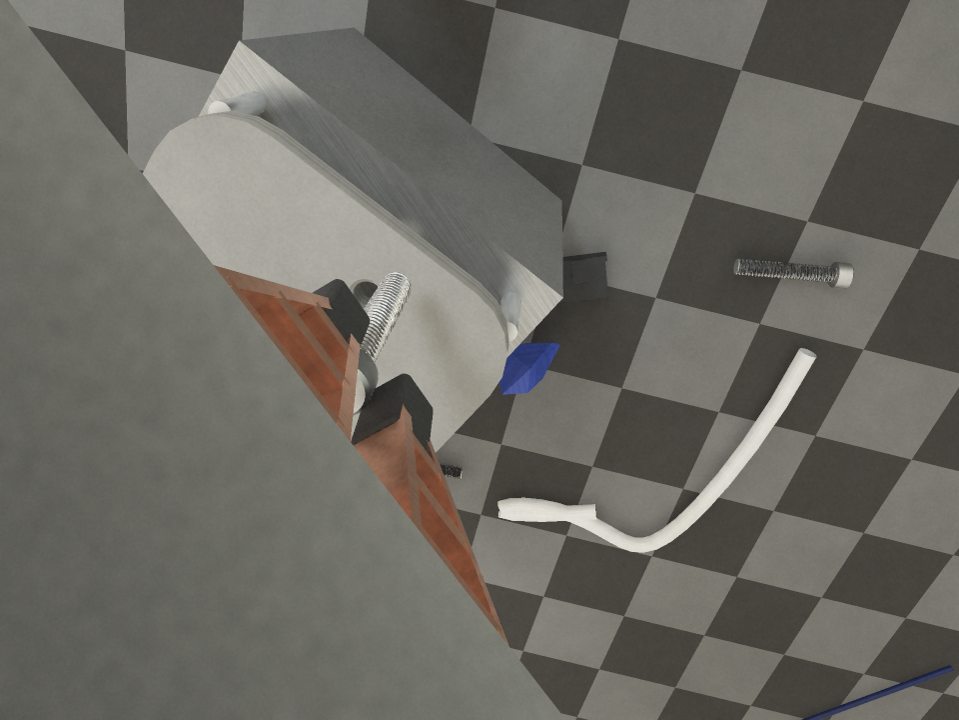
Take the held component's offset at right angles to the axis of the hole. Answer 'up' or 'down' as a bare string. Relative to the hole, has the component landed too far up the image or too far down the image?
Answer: up

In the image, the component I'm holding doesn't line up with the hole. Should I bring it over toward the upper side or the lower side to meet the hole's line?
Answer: lower

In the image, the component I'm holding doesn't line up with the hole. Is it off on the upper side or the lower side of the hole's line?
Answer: upper

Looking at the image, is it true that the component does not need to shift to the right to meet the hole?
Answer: Yes

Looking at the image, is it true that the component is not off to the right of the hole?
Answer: No
